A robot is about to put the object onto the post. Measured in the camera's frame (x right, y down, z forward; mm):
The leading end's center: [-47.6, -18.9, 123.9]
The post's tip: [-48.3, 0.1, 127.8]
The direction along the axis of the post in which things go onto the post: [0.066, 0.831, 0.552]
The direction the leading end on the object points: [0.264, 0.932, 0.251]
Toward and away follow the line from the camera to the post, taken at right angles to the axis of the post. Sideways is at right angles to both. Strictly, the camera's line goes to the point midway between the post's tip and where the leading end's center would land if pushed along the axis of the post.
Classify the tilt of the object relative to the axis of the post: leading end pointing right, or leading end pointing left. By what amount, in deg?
Right, 3°

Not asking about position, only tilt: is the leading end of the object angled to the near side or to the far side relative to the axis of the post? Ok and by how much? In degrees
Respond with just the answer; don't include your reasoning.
Near side, 21°

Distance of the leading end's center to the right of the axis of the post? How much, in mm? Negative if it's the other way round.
4.8

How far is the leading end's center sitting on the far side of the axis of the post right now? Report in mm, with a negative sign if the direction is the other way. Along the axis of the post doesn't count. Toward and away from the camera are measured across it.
5.8
